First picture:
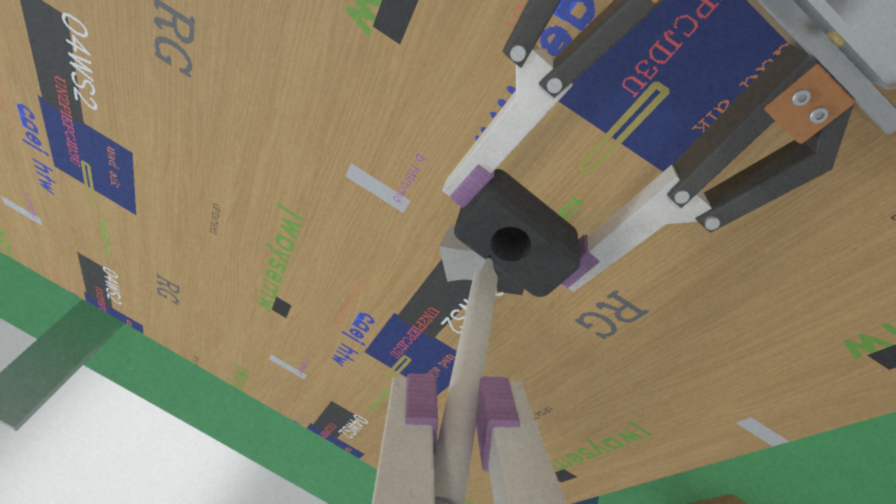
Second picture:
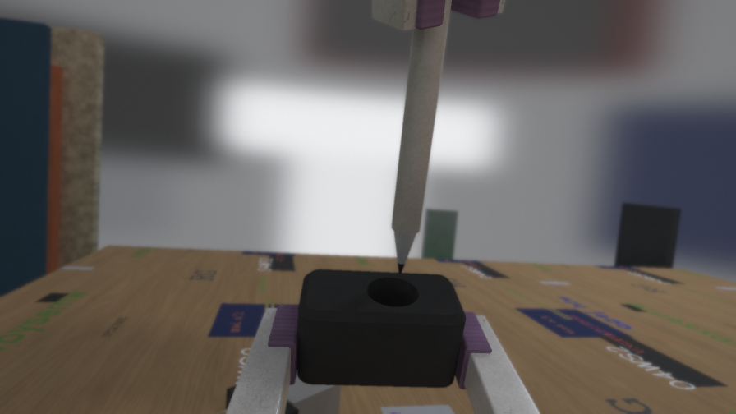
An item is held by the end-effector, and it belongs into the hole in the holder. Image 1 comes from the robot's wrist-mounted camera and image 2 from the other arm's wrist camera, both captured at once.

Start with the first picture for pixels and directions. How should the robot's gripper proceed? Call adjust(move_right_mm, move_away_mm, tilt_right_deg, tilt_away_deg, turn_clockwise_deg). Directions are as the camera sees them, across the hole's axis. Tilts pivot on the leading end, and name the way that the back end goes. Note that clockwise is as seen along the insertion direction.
adjust(6.9, -5.2, 0, 0, 0)
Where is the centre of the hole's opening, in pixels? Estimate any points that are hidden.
(510, 244)
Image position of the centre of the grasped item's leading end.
(489, 255)
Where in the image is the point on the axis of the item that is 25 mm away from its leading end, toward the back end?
(482, 296)
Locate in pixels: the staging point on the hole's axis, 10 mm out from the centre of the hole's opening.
(508, 259)
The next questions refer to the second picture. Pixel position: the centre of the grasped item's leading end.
(400, 272)
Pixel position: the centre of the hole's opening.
(392, 291)
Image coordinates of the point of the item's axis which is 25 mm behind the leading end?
(409, 194)
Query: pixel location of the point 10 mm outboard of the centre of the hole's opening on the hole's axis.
(396, 260)
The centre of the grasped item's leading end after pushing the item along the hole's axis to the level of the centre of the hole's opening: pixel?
(399, 276)
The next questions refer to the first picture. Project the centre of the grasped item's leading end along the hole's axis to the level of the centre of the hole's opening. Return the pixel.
(489, 254)
